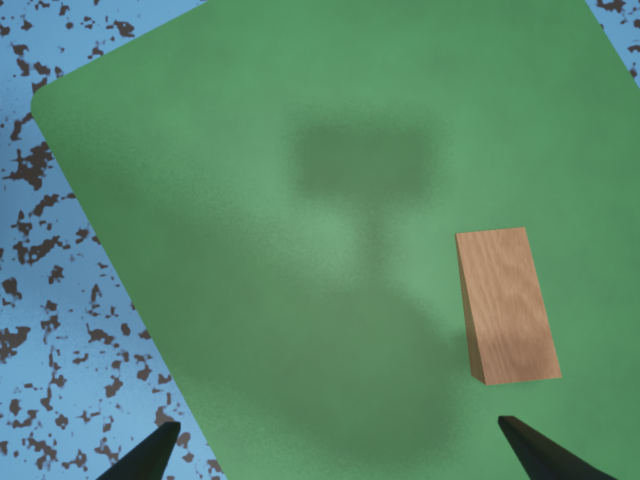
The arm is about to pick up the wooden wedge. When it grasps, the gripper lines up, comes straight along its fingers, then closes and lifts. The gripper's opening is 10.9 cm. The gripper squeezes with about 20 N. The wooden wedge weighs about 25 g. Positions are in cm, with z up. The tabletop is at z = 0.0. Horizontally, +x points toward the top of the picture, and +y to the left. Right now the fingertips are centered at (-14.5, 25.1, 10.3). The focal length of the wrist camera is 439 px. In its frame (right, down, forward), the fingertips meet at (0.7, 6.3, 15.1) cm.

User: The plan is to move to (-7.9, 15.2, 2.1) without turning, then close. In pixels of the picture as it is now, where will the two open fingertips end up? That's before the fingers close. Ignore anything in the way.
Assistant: (412, 246) and (610, 244)

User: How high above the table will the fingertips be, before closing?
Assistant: 2.1 cm

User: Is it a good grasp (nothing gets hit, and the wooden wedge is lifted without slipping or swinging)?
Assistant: No.

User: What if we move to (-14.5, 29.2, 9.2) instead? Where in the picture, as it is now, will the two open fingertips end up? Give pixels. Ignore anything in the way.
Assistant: (77, 416) and (377, 411)
